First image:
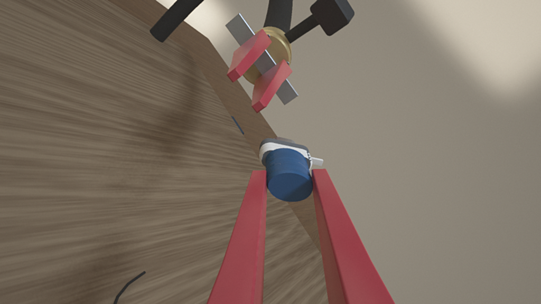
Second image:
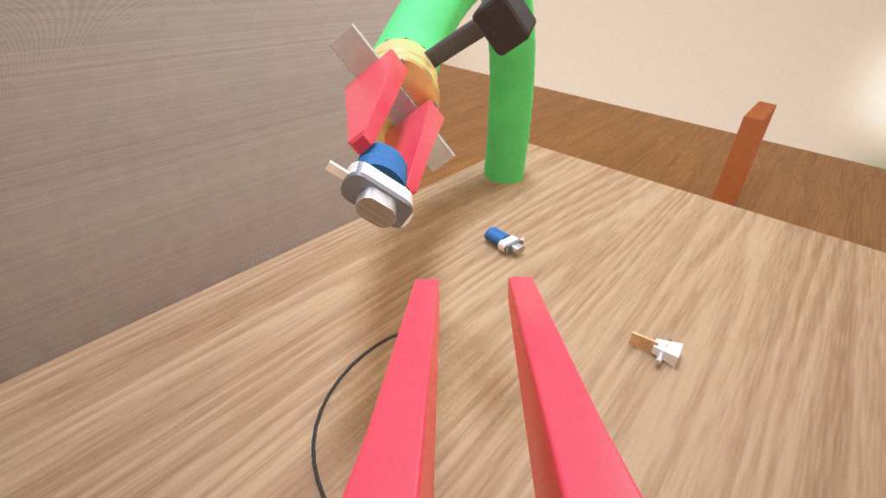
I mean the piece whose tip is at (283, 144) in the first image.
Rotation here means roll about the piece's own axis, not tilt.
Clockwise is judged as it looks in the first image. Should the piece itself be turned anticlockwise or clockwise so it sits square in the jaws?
Anticlockwise
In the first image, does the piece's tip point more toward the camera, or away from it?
Away
